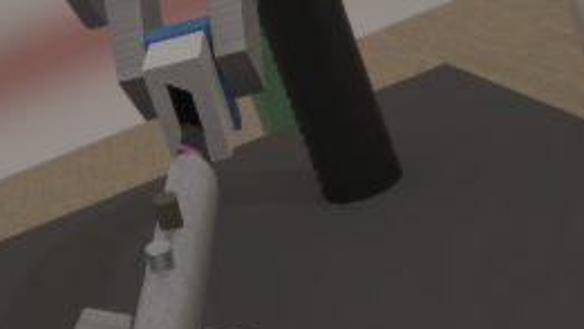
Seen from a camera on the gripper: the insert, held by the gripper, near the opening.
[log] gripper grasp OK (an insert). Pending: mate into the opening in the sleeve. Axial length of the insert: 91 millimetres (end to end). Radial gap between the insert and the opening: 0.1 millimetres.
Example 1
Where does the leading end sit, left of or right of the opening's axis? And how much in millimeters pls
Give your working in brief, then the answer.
Leading end at (200, 150), opening at (187, 114)
Gap along the axis ≈ 11.0 mm
Pushed straight in, it lands at (203, 128)
Its miss has a component of 18.0 px right
Scale that way ≈ 4.02 px/mm
Offset = 18.0 / 4.02 = 4.5 mm
So: 4.5 mm right

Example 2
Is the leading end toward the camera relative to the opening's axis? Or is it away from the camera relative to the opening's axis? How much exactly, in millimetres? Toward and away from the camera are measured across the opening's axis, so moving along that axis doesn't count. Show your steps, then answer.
Leading end at (200, 150), opening at (187, 114)
Gap along the axis ≈ 11.0 mm
Pushed straight in, it lands at (203, 128)
Its miss has a component of 11.4 px away from the camera
Scale that way ≈ 3.57 px/mm
Offset = 11.4 / 3.57 = 3.2 mm
So: 3.2 mm away

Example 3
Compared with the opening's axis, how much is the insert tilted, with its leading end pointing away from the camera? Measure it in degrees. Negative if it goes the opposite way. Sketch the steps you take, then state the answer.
If it were straight, the insert would be seen about 29° from end-on
It's seen about 31° from end-on
Its rear end leans 31 - 29 = 2° away from the camera, so its leading end points toward the camera
So: -2
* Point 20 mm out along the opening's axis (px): (180, 154)
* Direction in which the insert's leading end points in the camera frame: [0.08, -0.42, 0.90]
